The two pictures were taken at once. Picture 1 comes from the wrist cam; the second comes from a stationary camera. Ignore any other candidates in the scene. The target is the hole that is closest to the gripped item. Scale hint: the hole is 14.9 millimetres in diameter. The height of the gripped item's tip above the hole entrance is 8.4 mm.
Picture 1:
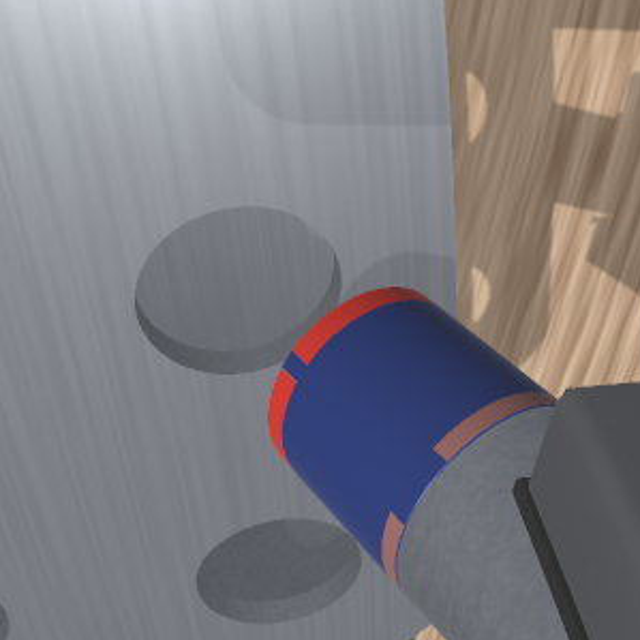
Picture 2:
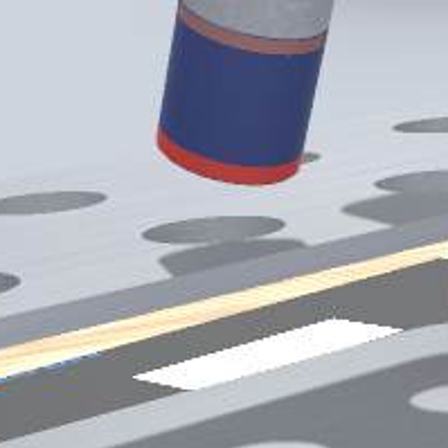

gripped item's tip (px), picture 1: (357, 379)
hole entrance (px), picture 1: (239, 294)
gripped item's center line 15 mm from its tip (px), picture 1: (497, 510)
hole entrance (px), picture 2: (213, 229)
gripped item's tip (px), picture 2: (227, 154)
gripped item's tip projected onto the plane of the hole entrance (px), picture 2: (235, 239)
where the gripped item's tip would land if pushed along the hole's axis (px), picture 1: (333, 303)
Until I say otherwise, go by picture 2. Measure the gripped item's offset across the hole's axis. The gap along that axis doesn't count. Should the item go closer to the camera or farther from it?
Farther
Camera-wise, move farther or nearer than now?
Farther
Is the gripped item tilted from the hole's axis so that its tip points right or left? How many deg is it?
left, 14°
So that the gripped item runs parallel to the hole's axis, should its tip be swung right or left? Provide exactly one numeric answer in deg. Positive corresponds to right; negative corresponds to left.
14
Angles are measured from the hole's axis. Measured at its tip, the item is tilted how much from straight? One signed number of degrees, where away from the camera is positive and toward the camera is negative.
+16°
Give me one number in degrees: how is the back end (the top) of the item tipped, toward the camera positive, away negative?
+16°
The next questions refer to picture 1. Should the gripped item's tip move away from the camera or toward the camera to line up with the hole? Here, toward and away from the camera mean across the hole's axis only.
toward
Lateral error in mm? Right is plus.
6 mm
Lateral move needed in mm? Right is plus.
-6 mm
